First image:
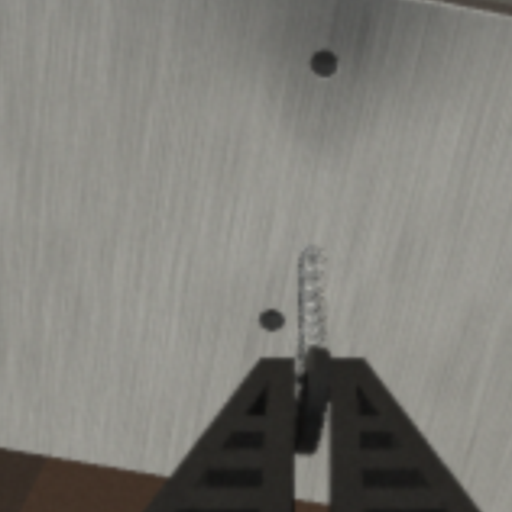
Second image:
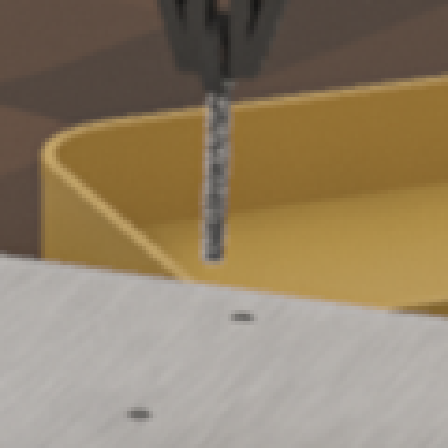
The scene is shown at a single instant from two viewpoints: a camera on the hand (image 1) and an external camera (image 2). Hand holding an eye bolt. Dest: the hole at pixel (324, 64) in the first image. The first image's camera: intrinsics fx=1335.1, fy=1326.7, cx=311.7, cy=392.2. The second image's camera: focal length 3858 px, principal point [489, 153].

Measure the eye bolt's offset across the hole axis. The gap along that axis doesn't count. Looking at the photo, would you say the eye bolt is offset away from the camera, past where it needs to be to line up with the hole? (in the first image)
Yes
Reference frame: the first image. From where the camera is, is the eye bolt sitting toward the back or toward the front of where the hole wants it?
back
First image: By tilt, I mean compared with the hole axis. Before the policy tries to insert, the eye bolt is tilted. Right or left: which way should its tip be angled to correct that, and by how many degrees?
Right, 3 degrees
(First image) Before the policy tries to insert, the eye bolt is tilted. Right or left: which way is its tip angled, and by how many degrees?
Left, 3 degrees
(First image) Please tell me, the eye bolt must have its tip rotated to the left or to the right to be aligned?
To the right.
